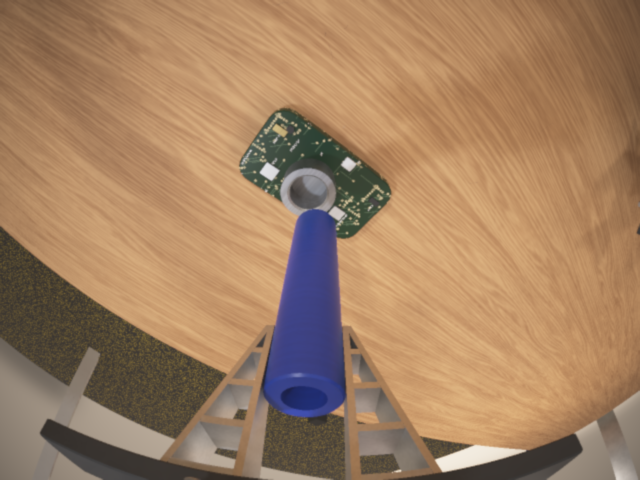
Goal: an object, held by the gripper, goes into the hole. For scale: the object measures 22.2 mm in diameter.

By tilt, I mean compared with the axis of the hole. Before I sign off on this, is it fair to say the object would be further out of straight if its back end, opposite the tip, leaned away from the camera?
No

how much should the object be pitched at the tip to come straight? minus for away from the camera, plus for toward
+8°

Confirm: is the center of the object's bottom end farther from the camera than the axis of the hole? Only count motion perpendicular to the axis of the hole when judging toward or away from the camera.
Yes

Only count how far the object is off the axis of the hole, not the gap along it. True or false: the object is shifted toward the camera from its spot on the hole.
False

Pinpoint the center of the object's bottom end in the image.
(315, 227)

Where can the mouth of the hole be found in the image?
(308, 193)

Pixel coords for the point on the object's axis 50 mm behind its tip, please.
(311, 281)

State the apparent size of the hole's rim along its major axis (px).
38 px

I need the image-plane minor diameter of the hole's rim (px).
33 px

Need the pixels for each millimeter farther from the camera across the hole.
1.4

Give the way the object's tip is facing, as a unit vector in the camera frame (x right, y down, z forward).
[0.02, -0.47, 0.88]

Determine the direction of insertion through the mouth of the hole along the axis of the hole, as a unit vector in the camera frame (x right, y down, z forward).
[0.02, -0.58, 0.81]

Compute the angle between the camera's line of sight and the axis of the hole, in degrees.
27 deg

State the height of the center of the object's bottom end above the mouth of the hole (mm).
29.1 mm

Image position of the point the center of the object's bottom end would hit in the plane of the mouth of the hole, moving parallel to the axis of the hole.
(317, 202)

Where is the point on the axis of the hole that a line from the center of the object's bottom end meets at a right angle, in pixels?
(305, 218)

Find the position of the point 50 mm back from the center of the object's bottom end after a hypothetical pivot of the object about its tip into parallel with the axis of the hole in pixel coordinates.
(311, 294)
